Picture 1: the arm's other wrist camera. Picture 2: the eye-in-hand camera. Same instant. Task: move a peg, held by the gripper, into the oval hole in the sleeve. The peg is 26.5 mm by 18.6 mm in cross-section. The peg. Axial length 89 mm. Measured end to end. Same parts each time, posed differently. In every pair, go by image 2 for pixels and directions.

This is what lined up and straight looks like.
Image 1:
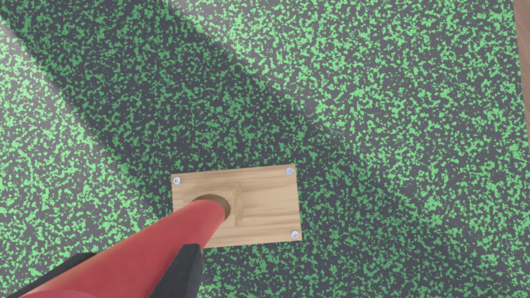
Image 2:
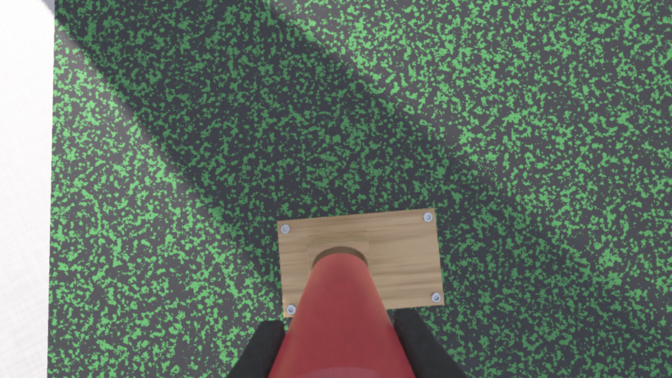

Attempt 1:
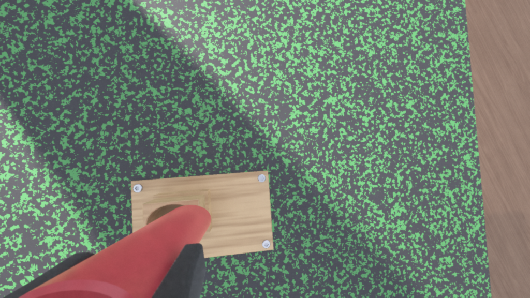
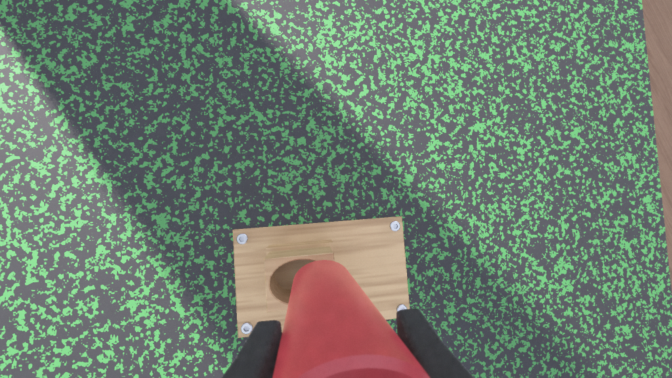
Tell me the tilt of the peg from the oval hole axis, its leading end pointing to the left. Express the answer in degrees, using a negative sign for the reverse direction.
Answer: 0
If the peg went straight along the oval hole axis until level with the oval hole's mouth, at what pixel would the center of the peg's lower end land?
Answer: (321, 279)
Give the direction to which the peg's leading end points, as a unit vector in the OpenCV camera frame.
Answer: [-0.11, 0.11, 0.99]

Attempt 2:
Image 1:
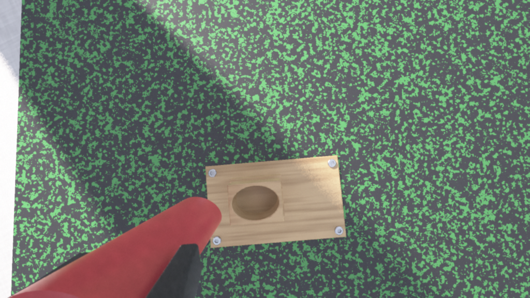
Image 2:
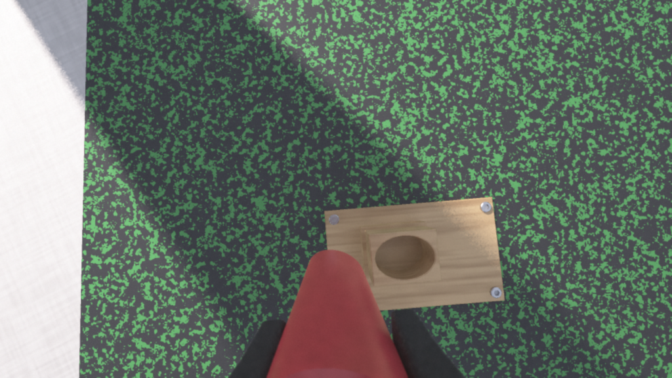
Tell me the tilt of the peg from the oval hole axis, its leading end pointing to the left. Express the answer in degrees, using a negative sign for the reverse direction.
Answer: 1
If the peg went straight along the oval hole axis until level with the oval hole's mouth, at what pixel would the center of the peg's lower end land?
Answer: (336, 269)
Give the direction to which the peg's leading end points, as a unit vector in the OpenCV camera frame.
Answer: [-0.02, 0.04, 1.00]
